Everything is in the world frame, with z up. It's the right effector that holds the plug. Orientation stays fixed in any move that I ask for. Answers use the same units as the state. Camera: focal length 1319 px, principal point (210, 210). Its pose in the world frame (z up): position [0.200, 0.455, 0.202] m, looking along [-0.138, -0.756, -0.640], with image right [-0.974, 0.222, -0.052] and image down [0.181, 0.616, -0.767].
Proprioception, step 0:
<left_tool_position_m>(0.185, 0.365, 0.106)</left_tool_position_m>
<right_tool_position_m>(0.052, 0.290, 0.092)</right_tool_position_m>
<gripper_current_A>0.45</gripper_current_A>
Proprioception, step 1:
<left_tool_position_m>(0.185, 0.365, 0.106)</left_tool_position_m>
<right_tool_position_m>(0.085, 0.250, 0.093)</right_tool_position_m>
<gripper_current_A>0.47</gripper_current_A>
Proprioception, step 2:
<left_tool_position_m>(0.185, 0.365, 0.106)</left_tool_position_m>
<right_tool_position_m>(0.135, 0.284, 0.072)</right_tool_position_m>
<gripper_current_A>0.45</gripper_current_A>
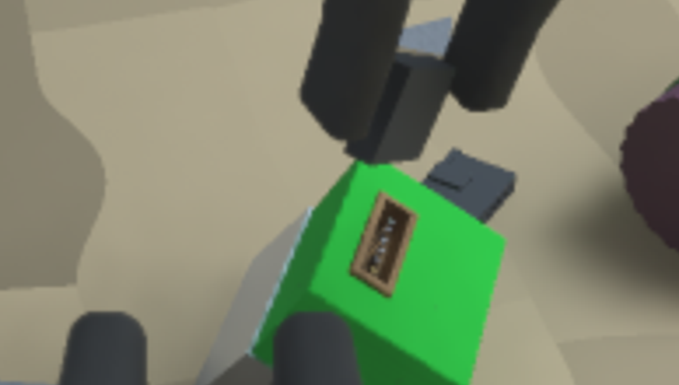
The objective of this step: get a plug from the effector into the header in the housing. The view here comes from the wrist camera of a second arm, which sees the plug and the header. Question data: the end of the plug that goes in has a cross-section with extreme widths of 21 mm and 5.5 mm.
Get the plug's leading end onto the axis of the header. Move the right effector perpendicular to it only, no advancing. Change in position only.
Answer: (-0.021, -0.009, -0.008)
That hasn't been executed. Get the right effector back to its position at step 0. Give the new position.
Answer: (0.052, 0.290, 0.092)
